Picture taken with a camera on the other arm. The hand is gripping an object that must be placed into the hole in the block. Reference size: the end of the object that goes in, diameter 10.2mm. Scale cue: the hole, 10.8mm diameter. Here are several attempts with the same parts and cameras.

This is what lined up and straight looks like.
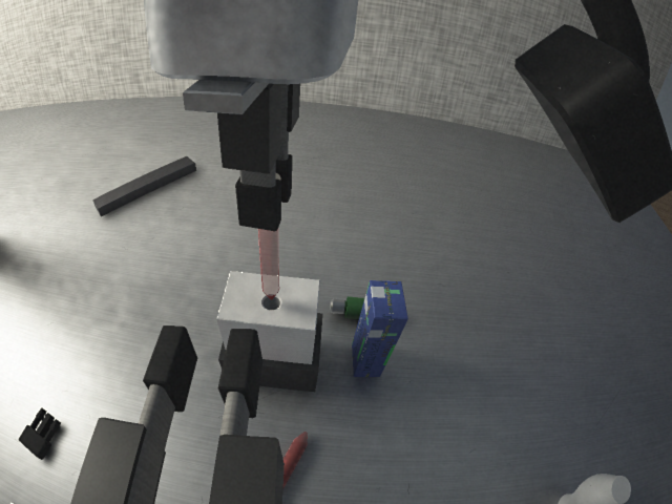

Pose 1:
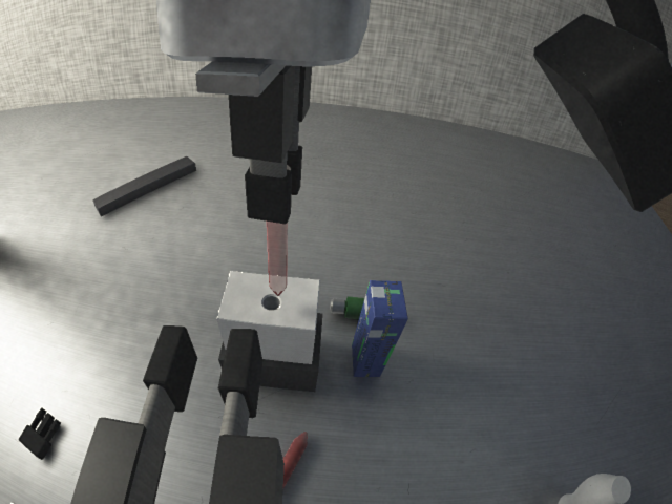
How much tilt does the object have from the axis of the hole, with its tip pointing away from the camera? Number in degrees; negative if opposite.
0
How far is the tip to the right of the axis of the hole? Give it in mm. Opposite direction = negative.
4.2
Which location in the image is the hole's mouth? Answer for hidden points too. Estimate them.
(271, 302)
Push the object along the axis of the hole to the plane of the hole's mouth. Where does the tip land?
(278, 304)
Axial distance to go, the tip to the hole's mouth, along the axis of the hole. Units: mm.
10.0 mm

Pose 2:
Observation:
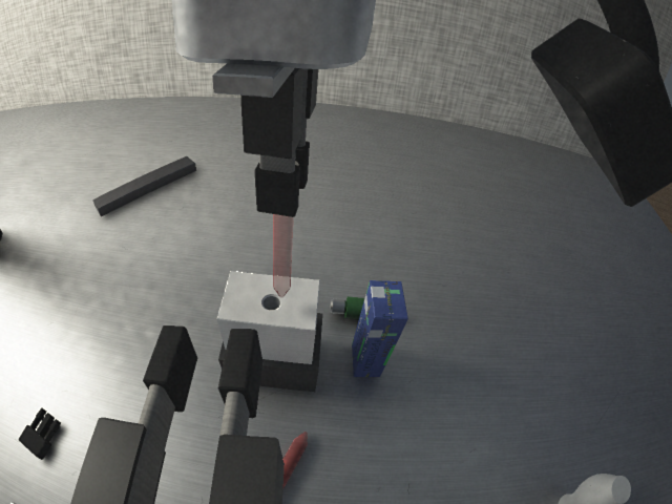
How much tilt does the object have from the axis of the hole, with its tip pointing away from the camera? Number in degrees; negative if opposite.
-5
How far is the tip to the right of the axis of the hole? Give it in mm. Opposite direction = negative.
6.2
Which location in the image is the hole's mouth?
(271, 302)
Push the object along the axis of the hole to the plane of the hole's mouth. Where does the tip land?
(281, 304)
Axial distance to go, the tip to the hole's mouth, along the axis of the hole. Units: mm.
8.7 mm

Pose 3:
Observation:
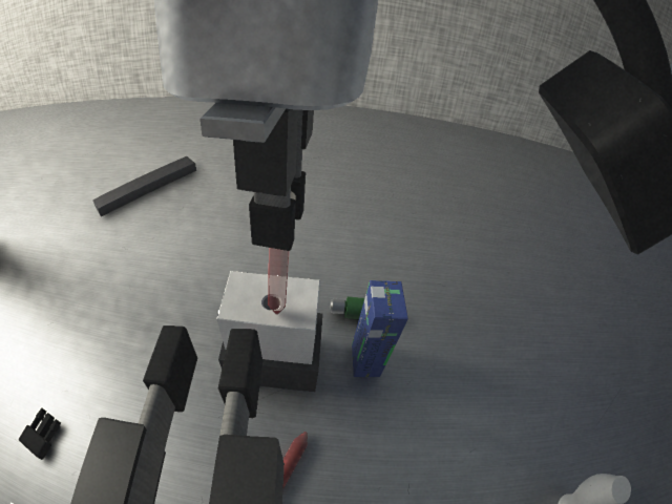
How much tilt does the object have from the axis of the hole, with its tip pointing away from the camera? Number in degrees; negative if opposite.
0
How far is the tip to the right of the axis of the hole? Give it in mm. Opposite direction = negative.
2.8
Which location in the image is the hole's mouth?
(271, 302)
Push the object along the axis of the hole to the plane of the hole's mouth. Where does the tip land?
(276, 312)
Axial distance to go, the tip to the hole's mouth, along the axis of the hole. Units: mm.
0.2 mm

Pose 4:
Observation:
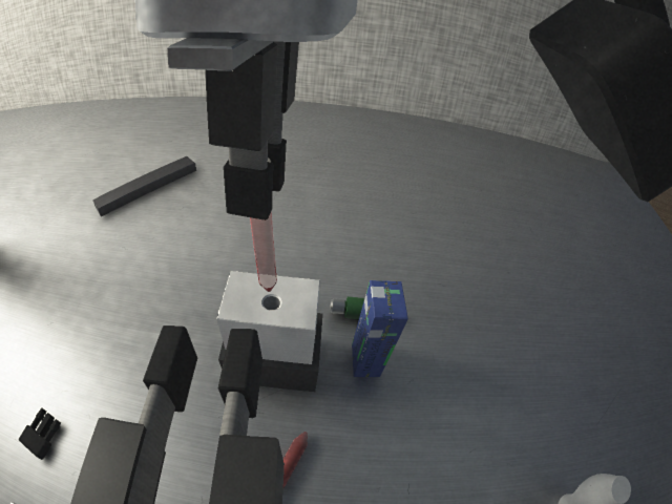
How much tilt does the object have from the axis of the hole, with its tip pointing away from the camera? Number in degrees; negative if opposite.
2
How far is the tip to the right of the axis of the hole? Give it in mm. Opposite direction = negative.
-1.1
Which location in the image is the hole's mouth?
(271, 302)
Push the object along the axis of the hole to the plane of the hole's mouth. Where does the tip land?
(270, 306)
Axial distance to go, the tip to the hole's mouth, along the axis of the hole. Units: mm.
16.6 mm

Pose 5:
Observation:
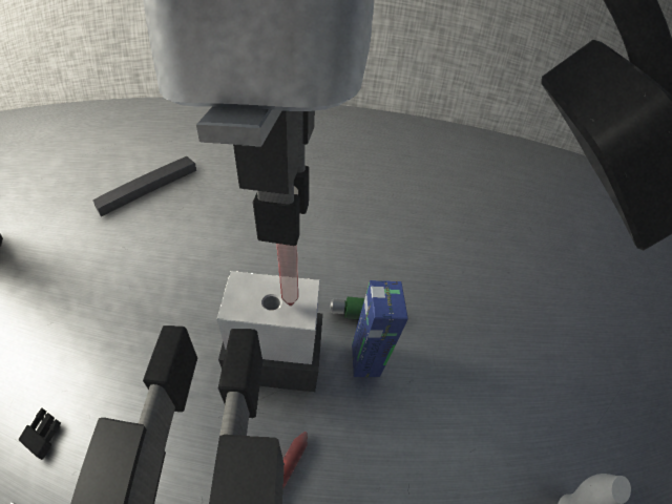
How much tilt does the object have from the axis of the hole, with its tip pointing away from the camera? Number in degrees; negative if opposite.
2
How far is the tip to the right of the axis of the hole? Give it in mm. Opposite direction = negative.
11.6
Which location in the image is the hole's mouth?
(271, 302)
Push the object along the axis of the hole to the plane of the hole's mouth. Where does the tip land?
(290, 306)
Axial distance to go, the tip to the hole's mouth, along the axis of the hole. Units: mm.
1.9 mm

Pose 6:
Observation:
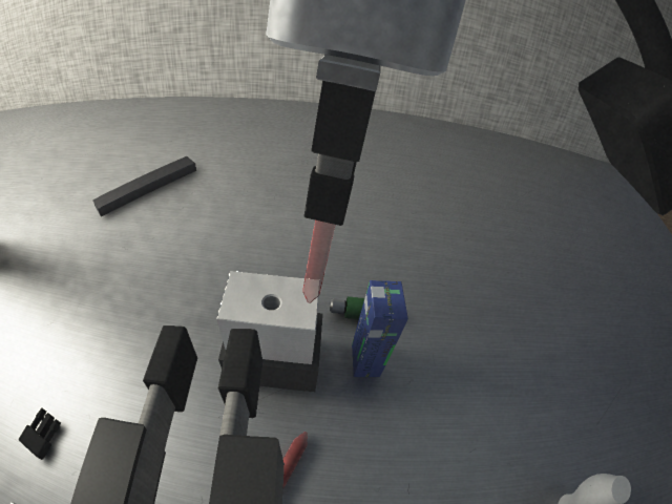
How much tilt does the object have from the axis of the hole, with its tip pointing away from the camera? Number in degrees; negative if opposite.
-5
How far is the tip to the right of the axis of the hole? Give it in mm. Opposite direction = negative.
22.8
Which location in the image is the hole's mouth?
(271, 302)
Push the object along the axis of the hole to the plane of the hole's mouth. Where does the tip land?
(308, 307)
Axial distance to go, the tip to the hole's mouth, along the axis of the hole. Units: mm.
6.4 mm
